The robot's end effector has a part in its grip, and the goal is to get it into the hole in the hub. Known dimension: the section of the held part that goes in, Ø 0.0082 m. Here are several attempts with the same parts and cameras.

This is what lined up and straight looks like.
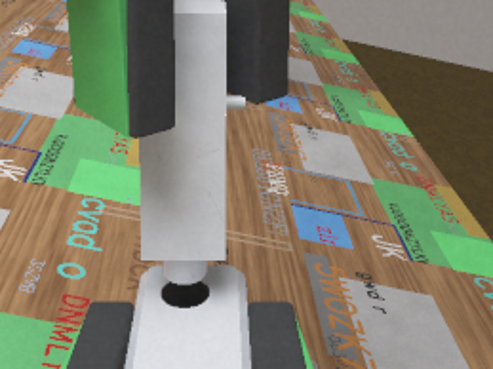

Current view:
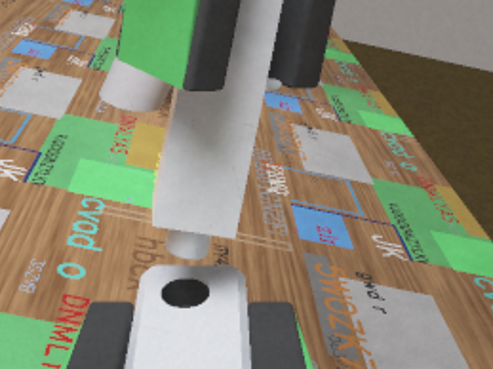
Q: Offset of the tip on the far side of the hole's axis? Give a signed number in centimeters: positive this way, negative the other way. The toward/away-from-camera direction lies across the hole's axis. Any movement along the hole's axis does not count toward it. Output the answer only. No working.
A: -0.03
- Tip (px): (186, 249)

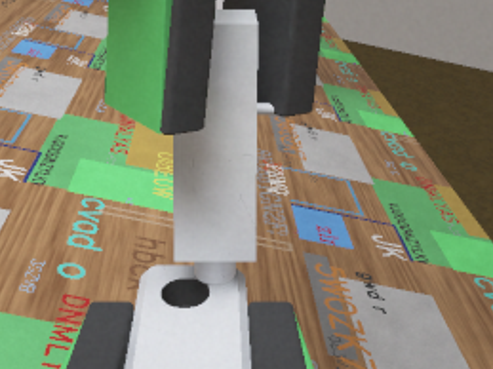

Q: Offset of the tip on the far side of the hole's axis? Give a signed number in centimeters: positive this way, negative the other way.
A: 0.43
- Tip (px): (214, 272)

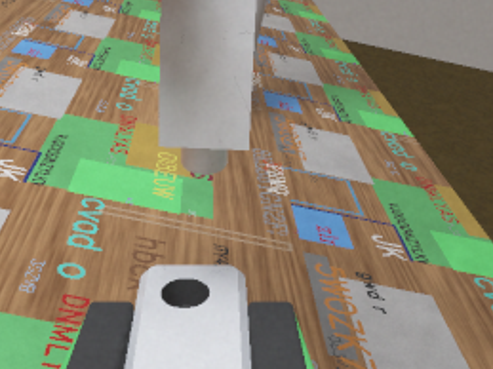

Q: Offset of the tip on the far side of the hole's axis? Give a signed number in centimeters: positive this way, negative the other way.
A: -0.46
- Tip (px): (203, 163)

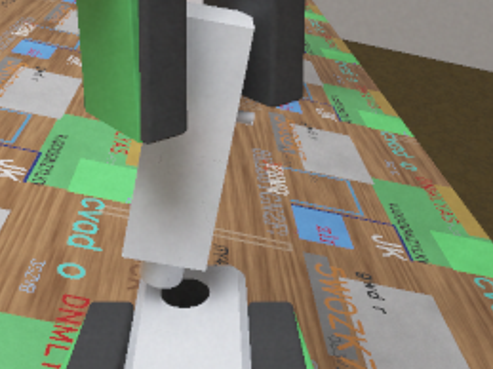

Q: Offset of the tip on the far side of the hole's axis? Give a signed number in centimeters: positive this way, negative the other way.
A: -0.07
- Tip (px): (160, 275)

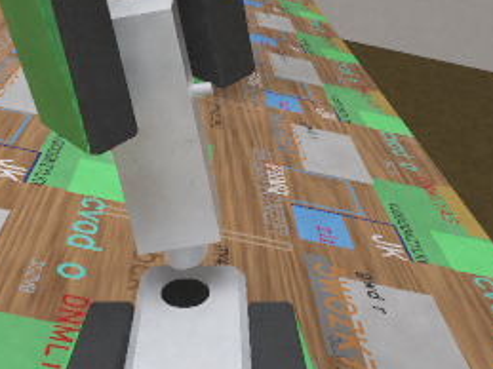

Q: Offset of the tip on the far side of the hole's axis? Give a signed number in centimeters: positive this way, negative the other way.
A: 0.13
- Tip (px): (186, 254)

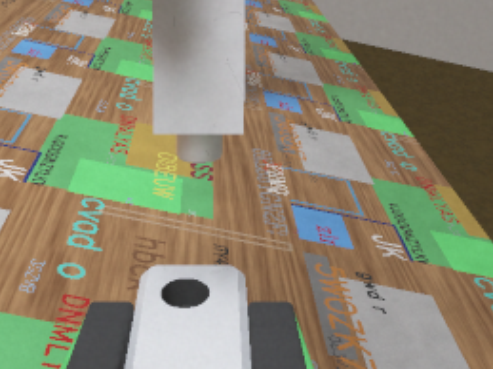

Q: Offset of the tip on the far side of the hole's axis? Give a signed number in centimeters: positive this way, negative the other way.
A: -0.47
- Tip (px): (199, 154)

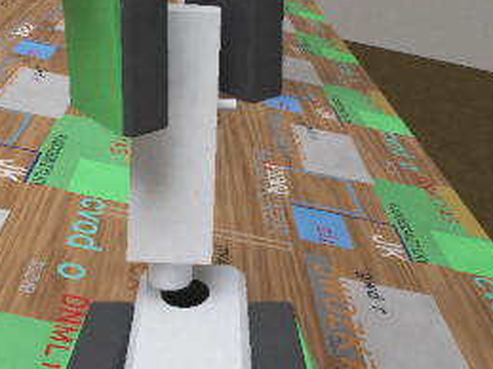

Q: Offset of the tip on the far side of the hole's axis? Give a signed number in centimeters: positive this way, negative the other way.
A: -0.09
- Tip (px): (169, 280)
